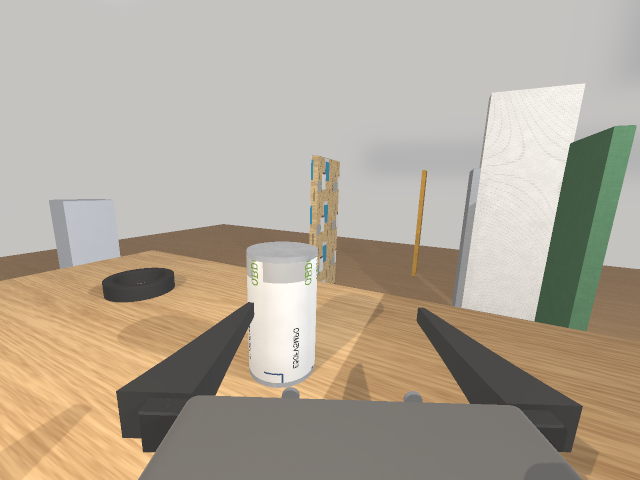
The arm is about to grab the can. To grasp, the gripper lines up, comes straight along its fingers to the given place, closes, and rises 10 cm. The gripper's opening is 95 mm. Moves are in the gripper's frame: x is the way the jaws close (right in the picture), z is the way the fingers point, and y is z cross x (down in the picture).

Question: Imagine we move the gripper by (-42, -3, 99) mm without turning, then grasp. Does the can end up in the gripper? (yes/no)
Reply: yes

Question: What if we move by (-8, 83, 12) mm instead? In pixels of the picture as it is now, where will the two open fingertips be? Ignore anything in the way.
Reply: (249, 412) and (387, 417)

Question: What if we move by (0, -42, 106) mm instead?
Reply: (281, 216) and (382, 220)

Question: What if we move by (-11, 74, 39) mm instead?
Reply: (254, 374) and (376, 378)

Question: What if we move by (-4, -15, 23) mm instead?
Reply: (255, 272) and (400, 276)

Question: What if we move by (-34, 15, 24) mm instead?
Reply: (213, 312) and (352, 316)

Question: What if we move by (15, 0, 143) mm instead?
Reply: (299, 251) and (385, 254)

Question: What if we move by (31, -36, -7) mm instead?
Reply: (308, 253) and (488, 259)

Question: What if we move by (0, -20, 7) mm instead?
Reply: (257, 271) and (416, 276)
